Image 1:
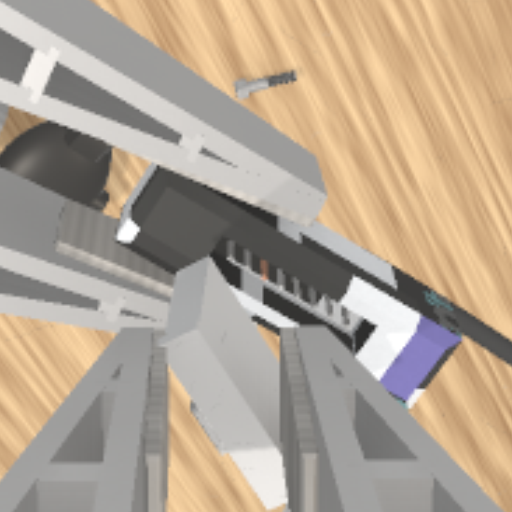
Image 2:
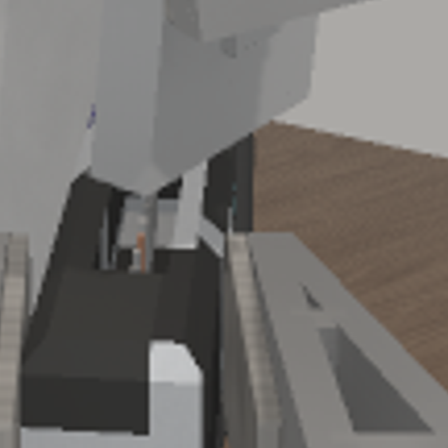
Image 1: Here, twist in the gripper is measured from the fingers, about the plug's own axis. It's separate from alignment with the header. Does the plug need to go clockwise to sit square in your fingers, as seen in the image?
Yes
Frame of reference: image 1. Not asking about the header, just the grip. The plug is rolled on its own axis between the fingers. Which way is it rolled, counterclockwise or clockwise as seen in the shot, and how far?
Counterclockwise, 30°
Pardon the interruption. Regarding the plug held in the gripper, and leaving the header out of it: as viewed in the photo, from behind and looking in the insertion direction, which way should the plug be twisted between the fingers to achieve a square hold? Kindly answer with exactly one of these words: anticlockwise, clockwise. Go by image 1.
clockwise
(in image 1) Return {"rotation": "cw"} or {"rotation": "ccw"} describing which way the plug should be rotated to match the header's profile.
{"rotation": "ccw"}
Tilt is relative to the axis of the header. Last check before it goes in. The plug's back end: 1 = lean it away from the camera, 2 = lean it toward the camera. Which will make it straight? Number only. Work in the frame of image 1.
2
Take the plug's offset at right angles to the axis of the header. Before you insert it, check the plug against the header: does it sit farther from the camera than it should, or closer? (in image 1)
Farther
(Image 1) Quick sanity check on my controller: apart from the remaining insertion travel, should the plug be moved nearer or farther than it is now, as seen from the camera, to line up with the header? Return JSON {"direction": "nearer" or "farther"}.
{"direction": "nearer"}
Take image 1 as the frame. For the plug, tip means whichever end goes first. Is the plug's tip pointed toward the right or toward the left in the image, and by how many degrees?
Toward the right, 2°
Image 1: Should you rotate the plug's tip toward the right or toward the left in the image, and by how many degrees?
Toward the left, 2°
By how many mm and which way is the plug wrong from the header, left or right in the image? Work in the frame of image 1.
7 mm left
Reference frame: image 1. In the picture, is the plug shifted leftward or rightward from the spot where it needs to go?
It's shifted leftward.
